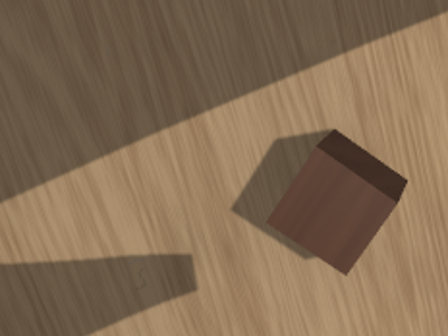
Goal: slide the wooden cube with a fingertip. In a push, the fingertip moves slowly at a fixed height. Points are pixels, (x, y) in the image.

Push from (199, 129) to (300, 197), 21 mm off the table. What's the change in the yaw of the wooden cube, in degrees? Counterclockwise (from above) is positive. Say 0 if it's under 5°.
18

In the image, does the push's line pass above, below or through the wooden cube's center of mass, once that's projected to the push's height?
Below it

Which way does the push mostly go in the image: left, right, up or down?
right
